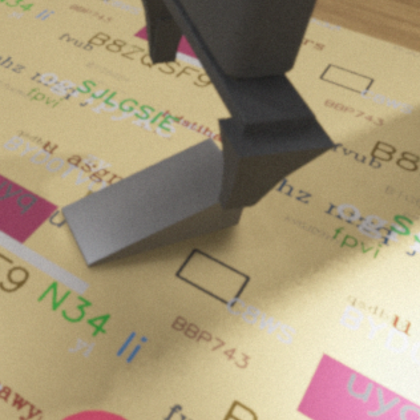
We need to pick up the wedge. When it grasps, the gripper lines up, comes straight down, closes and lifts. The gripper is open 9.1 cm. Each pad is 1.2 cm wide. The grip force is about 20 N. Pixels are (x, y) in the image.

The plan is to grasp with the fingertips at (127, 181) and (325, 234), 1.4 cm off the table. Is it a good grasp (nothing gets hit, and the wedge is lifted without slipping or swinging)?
No.
